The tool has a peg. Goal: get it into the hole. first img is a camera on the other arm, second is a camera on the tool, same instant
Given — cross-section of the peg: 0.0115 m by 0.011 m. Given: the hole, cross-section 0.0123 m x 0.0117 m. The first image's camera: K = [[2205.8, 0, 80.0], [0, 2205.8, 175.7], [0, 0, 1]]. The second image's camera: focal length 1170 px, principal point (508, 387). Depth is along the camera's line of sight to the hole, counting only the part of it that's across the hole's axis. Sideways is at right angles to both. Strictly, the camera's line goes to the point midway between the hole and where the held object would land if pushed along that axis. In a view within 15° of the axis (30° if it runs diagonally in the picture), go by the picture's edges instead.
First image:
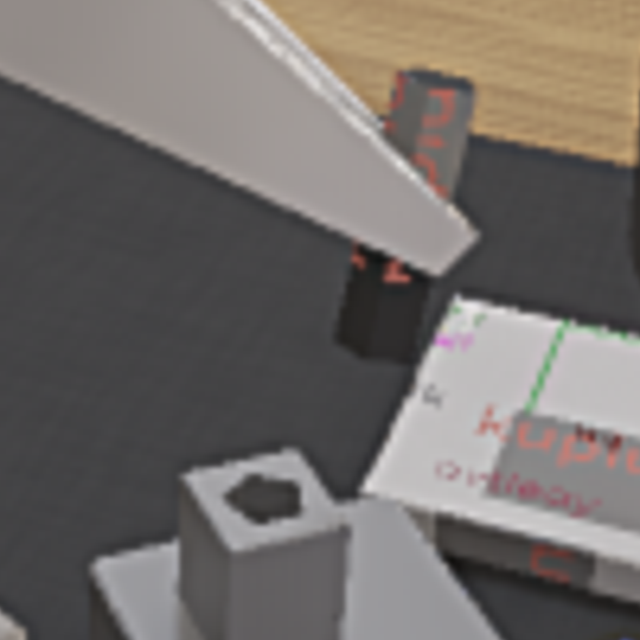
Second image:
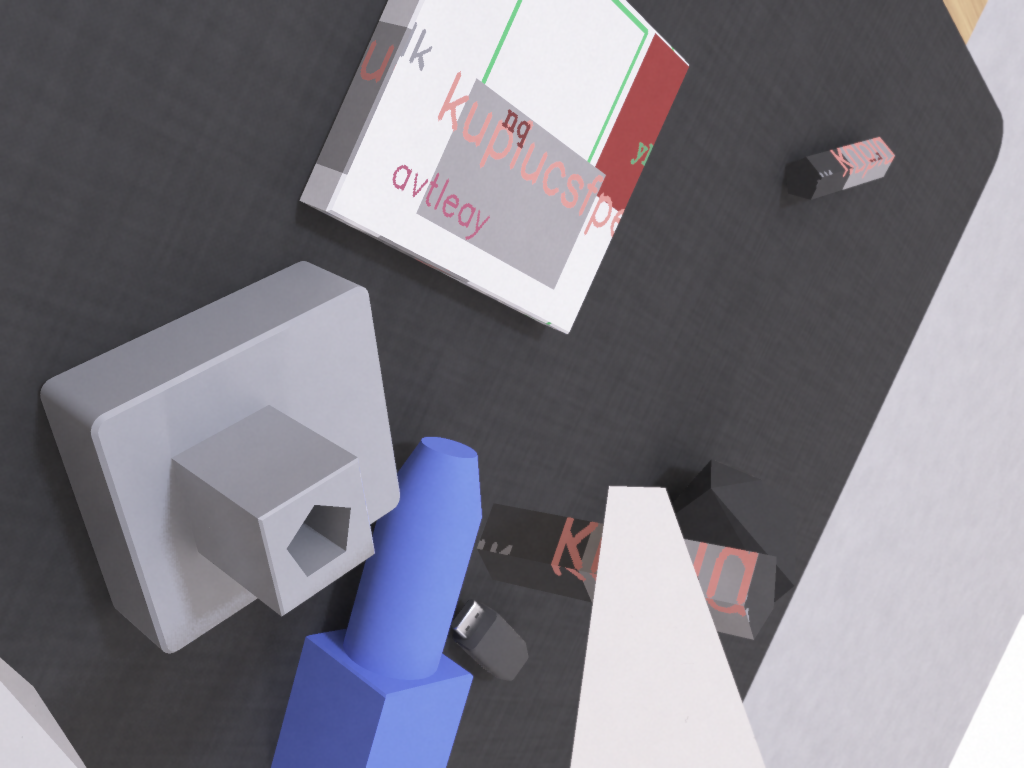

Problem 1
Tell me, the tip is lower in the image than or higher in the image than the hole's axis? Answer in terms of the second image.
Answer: Higher
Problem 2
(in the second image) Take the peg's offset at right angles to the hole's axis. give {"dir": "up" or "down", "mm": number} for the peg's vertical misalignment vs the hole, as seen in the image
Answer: {"dir": "up", "mm": 14.0}
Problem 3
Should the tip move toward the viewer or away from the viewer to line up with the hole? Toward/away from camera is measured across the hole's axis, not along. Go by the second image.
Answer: Toward
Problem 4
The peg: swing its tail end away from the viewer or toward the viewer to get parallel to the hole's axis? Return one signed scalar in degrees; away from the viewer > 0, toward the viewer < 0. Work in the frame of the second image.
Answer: -1
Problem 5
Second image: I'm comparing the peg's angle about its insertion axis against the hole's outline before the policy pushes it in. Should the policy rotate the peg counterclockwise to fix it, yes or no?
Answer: Yes.
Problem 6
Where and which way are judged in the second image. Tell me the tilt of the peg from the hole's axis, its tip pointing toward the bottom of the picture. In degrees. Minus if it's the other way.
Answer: +16
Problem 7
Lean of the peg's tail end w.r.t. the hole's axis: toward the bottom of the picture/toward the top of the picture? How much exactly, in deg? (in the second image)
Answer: 16° up
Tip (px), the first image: (374, 348)
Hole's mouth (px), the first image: (265, 498)
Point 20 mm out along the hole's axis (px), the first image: (271, 386)
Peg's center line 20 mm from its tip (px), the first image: (406, 217)
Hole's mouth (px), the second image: (321, 538)
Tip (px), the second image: (500, 538)
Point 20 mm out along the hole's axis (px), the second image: (409, 597)
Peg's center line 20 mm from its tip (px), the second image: (621, 563)
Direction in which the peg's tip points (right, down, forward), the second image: [-0.84, -0.10, 0.53]
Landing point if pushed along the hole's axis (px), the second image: (401, 480)
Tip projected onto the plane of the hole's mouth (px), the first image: (364, 471)
